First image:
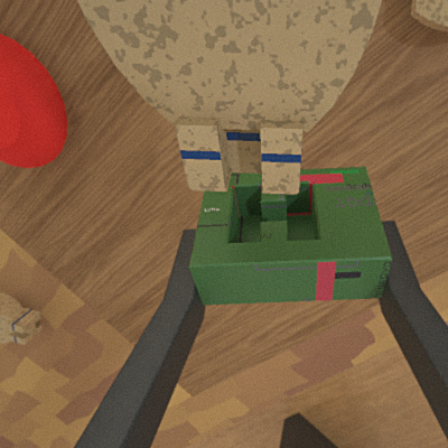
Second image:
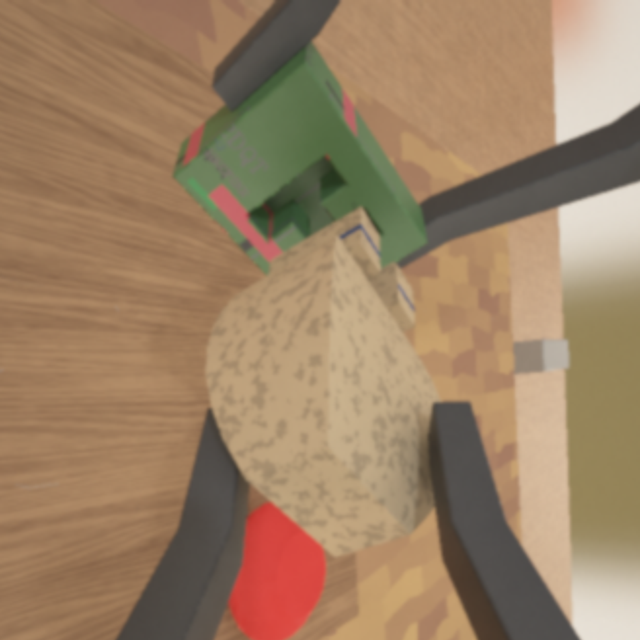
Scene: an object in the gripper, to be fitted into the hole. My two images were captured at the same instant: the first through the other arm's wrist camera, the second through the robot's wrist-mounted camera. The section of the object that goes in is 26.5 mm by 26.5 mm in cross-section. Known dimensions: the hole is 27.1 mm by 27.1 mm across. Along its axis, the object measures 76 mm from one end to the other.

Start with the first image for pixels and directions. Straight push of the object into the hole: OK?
No. Swing the object's back end 3° to the left, pivoting on its tip. Roll it 3° anticlockwise, as seen from its back end. Shift the object 0.0054 m to the right and 0.0048 m away from the viewer. Then guide it straight in.

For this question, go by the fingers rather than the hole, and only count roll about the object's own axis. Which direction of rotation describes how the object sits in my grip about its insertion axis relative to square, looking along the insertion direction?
Counterclockwise

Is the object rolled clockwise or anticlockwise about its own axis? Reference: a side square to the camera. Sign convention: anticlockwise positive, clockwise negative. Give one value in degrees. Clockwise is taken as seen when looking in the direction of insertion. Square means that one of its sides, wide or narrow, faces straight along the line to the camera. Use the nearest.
-8

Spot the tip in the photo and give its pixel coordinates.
(249, 163)

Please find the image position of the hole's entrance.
(273, 209)

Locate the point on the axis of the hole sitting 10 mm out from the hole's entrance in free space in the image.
(271, 183)

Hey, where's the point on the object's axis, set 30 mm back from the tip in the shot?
(241, 33)

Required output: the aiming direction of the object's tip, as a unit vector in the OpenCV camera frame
[-0.02, 0.66, 0.75]

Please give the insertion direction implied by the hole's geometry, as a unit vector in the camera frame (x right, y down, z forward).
[0.04, 0.64, 0.77]

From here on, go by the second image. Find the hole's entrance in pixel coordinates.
(315, 225)

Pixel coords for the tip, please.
(342, 272)

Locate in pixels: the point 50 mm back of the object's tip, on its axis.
(336, 408)

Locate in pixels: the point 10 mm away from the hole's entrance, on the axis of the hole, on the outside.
(315, 245)

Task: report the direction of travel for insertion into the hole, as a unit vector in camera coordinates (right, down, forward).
[-0.01, -0.79, 0.62]

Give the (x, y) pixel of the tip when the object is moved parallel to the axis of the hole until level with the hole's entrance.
(340, 228)

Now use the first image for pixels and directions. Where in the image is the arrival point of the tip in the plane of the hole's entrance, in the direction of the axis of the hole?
(257, 221)

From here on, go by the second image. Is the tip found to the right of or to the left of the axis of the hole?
right
